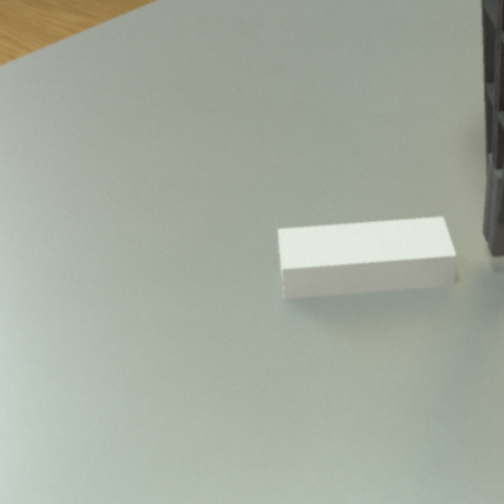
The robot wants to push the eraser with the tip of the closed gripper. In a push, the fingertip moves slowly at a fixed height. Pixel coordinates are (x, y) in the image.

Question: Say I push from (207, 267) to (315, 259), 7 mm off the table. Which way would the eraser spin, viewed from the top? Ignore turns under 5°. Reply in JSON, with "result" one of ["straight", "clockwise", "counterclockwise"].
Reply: {"result": "straight"}
